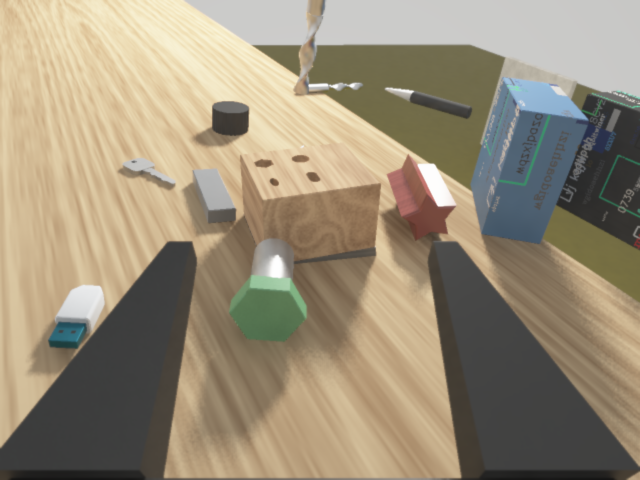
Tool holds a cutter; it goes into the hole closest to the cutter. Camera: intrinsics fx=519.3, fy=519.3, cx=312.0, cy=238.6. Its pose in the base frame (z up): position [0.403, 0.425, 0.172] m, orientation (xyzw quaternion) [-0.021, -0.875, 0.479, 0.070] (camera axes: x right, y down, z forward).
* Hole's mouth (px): (300, 158)
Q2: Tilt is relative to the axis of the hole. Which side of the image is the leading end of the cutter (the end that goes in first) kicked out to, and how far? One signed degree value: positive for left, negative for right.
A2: 9°
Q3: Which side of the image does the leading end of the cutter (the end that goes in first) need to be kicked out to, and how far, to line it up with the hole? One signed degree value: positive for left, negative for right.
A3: -9°
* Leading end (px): (300, 92)
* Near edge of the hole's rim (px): (300, 162)
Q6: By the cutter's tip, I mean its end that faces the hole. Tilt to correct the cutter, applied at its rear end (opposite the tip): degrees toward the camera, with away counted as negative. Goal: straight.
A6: -14°
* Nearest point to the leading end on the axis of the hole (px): (300, 92)
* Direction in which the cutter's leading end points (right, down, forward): [-0.17, 0.66, 0.73]
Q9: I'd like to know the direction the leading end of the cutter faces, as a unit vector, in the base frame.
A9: [0.05, -0.27, -0.96]
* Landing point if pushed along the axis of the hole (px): (300, 158)
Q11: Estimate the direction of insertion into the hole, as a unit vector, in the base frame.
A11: [-0.09, -0.02, -1.00]
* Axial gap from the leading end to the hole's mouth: 0.041 m
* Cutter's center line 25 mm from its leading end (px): (308, 50)
